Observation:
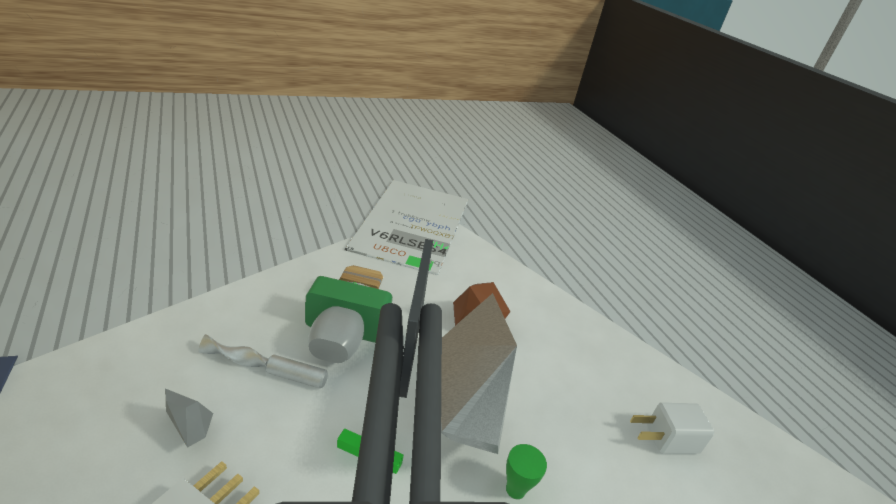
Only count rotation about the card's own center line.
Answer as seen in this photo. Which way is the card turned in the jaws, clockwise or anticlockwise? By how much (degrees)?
7.4° clockwise
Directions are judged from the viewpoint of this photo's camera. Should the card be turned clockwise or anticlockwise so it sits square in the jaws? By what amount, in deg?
7.4° anticlockwise
